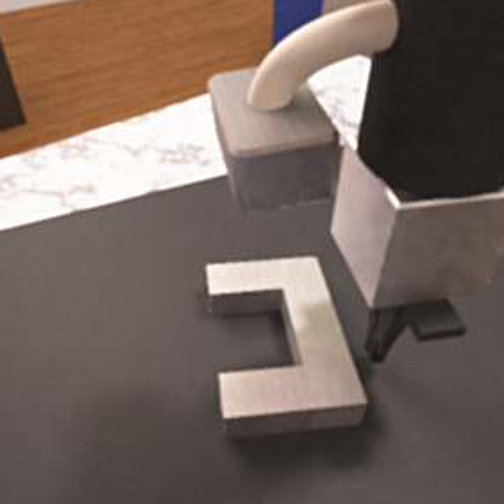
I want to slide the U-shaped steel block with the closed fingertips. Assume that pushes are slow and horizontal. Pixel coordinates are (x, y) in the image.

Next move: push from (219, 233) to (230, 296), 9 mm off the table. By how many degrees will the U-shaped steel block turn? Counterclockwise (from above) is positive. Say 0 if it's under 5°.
10
